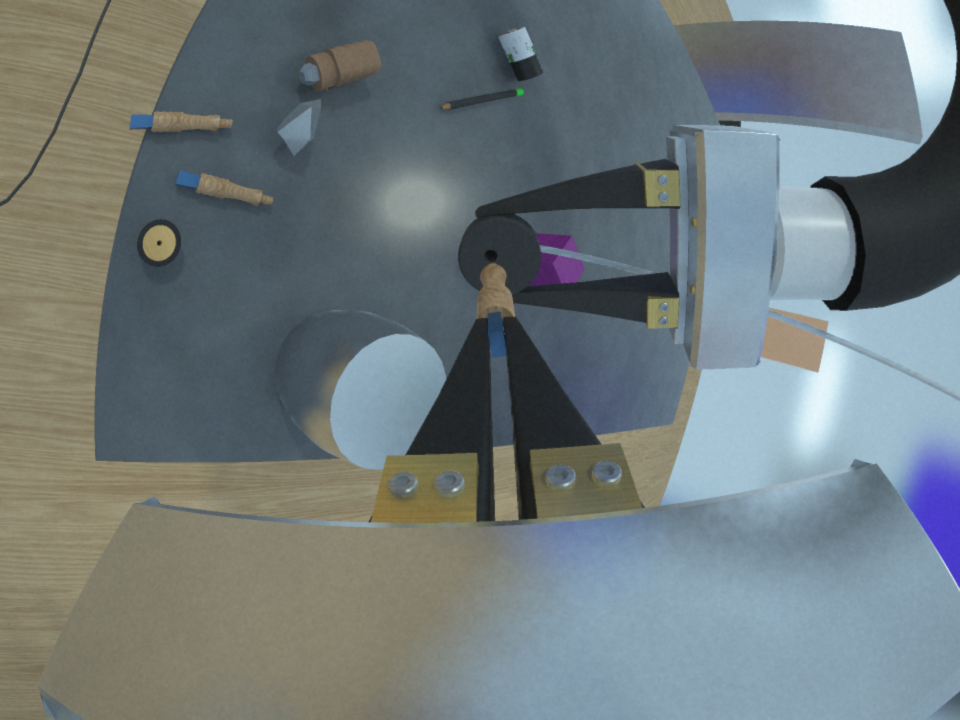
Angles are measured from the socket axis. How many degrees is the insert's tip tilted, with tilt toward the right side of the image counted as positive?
-2.8°
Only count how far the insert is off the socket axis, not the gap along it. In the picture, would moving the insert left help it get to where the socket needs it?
Yes
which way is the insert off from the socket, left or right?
right
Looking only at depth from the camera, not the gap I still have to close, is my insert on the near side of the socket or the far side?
It's on the far side.
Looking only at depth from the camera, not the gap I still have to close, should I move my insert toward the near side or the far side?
Toward the near side.
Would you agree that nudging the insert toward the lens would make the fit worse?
No
